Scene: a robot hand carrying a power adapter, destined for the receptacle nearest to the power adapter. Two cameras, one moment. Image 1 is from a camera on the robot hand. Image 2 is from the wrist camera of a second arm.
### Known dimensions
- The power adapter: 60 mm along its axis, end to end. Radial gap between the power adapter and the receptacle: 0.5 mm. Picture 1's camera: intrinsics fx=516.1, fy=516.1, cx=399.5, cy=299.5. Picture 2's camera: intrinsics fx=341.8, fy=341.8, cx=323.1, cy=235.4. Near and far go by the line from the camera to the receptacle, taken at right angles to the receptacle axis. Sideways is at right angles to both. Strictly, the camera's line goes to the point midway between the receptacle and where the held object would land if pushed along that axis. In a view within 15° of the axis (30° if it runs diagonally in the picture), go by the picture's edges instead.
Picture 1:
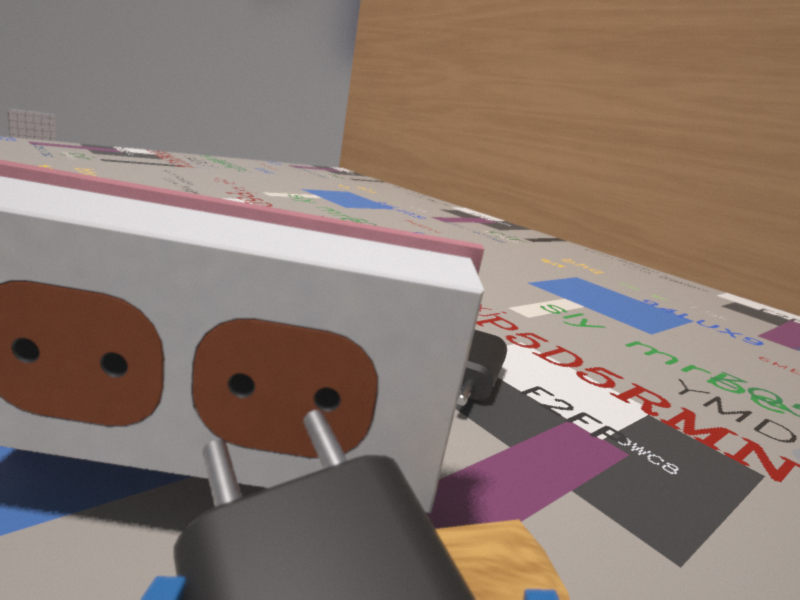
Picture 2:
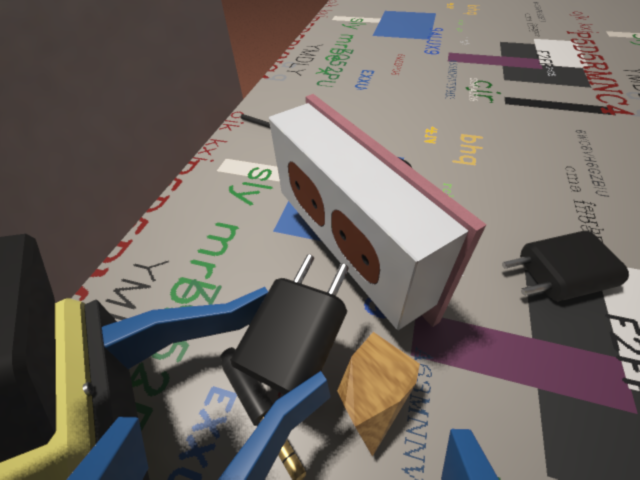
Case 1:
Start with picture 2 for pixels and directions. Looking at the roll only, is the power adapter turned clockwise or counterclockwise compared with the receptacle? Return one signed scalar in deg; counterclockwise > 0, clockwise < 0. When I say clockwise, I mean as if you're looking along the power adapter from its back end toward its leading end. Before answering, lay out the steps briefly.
Across its leading end, its midline runs from [307, 255] to [349, 266]
Matched to the receptacle, that would run from [306, 253] to [349, 268]
So it's rolled about 9° counterclockwise
Answer: 9

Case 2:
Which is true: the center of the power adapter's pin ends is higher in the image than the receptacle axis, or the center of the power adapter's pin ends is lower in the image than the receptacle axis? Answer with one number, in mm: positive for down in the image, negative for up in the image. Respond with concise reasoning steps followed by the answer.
Leading end at [327, 260], receptacle at [353, 247]
Gap along the axis ≈ 15.3 mm
Pushed straight in, it lands at [353, 246]
Its miss has a component of 0.4 px up in the image
Scale that way ≈ 2.02 px/mm
Offset = 0.4 / 2.02 = 0.2 mm
Answer: -0.2

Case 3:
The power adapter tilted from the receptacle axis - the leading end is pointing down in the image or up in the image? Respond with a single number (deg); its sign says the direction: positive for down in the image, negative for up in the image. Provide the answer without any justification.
-32

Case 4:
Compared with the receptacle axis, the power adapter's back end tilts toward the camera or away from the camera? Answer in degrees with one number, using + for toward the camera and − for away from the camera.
7
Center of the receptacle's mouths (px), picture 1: [284, 392]
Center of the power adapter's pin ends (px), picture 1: [265, 431]
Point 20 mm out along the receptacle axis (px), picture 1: [259, 446]
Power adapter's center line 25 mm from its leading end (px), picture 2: [304, 307]
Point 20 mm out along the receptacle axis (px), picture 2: [319, 265]
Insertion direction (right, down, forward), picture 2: [0.84, -0.43, 0.33]
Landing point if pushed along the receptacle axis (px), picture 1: [284, 391]
